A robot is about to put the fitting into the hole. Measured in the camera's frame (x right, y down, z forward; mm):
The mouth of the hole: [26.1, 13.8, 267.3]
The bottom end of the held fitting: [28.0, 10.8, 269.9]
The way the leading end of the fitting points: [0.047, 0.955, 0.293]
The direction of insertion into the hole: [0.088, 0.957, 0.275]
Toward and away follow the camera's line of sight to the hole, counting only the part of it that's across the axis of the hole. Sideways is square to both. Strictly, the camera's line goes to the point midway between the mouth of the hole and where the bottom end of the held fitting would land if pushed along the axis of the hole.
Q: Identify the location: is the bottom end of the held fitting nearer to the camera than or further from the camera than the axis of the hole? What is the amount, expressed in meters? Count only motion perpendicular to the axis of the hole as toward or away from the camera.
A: further, 0.0035 m

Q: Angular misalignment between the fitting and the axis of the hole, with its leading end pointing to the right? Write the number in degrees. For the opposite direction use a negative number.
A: -2.4

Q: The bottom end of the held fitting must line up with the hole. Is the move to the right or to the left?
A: left

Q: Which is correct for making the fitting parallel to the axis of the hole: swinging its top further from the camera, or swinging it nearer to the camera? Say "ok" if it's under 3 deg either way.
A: ok
